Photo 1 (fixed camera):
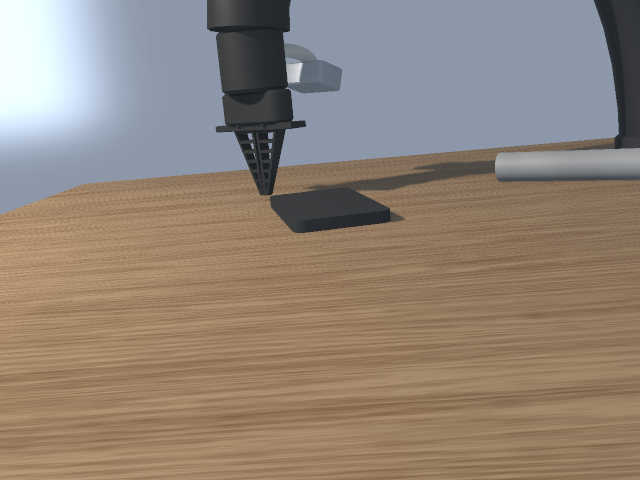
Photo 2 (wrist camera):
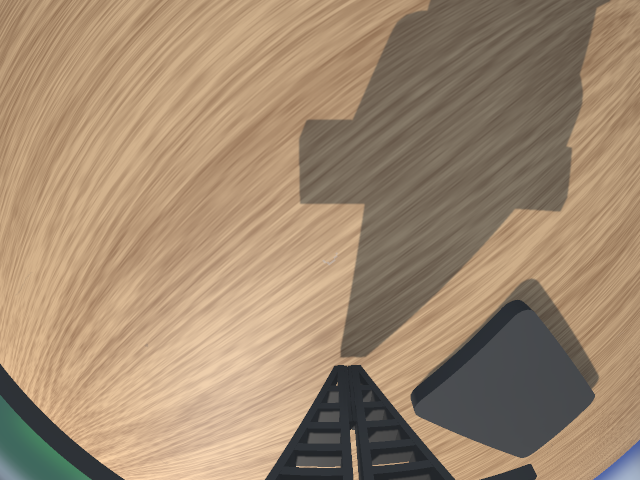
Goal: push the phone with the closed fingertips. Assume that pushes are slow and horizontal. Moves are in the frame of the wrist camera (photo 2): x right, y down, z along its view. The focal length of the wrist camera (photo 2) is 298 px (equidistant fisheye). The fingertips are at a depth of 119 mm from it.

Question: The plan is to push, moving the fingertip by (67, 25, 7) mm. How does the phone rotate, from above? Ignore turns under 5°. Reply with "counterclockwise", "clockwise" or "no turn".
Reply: no turn

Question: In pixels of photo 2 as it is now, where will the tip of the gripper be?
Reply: (471, 395)

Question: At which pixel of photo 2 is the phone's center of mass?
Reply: (526, 402)

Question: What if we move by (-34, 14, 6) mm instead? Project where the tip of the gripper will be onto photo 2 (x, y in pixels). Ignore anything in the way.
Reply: (271, 390)
